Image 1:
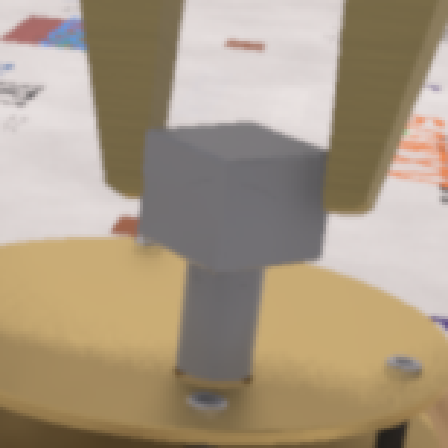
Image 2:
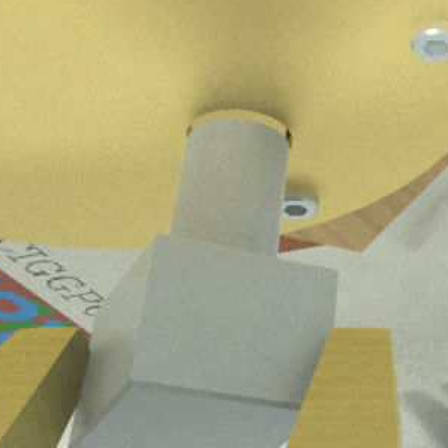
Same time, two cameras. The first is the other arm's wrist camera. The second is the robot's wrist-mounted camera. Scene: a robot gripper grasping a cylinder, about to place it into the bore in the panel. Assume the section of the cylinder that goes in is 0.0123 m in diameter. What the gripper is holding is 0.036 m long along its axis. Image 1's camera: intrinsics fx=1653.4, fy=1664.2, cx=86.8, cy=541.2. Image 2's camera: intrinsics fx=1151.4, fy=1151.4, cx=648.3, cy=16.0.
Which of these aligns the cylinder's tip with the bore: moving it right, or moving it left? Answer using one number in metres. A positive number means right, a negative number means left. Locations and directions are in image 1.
0.0000

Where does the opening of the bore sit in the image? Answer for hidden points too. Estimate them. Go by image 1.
(213, 373)

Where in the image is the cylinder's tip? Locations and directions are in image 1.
(213, 366)

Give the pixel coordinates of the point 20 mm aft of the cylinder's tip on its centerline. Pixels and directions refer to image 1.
(228, 243)

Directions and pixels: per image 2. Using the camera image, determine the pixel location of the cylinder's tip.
(238, 146)

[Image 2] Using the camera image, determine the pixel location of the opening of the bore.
(239, 138)

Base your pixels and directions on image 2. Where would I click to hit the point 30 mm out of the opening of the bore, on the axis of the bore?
(204, 369)

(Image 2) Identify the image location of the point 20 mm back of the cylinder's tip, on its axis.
(216, 295)

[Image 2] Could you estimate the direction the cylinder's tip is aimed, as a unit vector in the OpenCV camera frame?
[-0.10, -0.78, 0.62]

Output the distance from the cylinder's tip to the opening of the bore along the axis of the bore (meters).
0.0012

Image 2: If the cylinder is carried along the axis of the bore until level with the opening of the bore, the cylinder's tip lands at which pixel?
(239, 138)

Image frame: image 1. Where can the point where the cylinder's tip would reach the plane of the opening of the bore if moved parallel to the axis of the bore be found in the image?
(213, 373)
